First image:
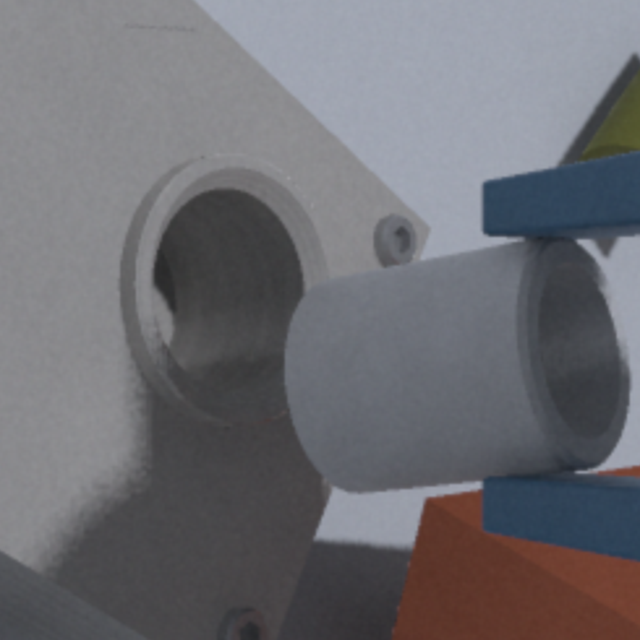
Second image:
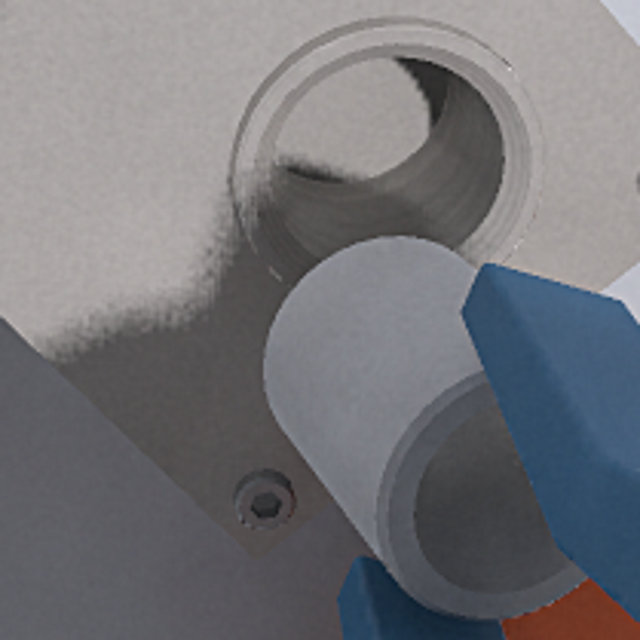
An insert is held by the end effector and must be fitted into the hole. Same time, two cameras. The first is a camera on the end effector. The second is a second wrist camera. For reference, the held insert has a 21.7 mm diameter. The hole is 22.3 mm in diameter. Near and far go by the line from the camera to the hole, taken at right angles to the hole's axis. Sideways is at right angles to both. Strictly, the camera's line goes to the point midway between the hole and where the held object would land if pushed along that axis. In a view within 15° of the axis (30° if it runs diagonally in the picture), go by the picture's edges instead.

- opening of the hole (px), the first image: [244, 289]
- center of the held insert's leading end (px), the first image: [349, 385]
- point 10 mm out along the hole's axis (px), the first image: [310, 283]
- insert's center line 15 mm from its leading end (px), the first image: [480, 365]
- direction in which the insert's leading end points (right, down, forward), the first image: [-0.80, 0.14, 0.59]
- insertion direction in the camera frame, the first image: [-0.69, 0.03, 0.72]
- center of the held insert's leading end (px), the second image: [381, 353]
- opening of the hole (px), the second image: [392, 176]
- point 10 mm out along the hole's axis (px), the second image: [416, 221]
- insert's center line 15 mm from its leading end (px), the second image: [455, 432]
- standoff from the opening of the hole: 15.7 mm
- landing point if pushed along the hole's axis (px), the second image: [347, 273]
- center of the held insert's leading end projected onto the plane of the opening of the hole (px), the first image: [242, 387]

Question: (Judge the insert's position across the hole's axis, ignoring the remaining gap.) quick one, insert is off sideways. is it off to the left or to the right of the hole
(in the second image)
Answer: to the left

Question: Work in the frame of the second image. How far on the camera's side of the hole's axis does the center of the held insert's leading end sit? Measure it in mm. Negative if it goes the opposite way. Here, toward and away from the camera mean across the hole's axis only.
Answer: -7.2

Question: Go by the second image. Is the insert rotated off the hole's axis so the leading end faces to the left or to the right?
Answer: left
